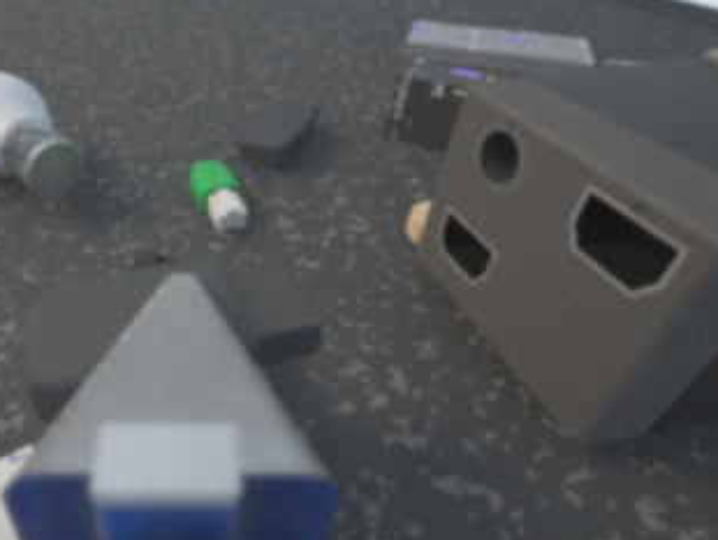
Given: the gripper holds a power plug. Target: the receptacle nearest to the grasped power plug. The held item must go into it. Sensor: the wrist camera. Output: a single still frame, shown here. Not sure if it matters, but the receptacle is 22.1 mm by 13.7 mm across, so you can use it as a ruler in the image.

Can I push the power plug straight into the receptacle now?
Not yet. Swing the power plug's tail end 3 degrees up in the image and 4 degrees away from the camera, pivoting on its tip. Shift the power plug 0.0032 m up in the image and 0.0109 m towards the camera. Then guide it straight in.
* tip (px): [297, 309]
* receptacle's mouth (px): [616, 244]
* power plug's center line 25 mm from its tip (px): [185, 333]
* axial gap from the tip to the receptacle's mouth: 0.0693 m
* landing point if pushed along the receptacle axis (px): [578, 265]
